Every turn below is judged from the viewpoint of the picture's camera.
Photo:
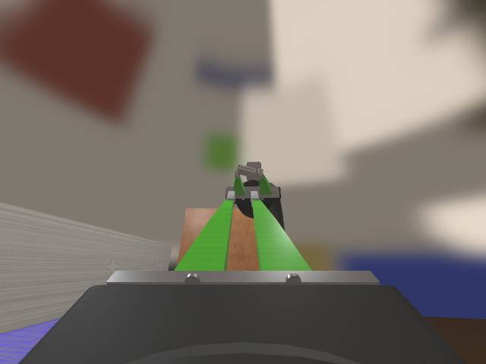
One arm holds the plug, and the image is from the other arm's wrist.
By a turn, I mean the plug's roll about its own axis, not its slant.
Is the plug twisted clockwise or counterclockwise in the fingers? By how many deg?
clockwise, 20 deg
